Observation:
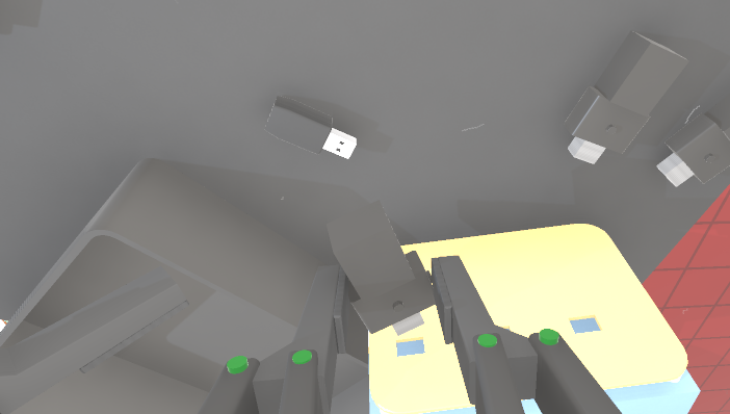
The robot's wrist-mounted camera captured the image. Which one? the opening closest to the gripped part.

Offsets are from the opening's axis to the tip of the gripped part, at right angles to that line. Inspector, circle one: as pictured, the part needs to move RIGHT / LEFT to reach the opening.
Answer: Left
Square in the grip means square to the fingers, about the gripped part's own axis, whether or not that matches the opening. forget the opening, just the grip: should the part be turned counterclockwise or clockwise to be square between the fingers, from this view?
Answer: clockwise
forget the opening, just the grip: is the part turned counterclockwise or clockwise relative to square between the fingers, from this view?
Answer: counterclockwise
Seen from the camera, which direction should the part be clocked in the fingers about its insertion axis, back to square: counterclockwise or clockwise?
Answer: clockwise
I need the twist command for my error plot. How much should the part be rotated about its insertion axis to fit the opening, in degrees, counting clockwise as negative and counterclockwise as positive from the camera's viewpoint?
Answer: -12.2°
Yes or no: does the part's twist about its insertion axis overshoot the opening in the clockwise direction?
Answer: No
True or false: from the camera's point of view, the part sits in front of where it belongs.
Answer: True
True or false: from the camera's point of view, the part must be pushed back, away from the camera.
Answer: True
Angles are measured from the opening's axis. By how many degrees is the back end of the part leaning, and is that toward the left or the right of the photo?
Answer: 12.8°, toward the left.
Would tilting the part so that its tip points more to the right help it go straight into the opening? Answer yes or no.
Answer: no
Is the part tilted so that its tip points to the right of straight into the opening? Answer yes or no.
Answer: yes
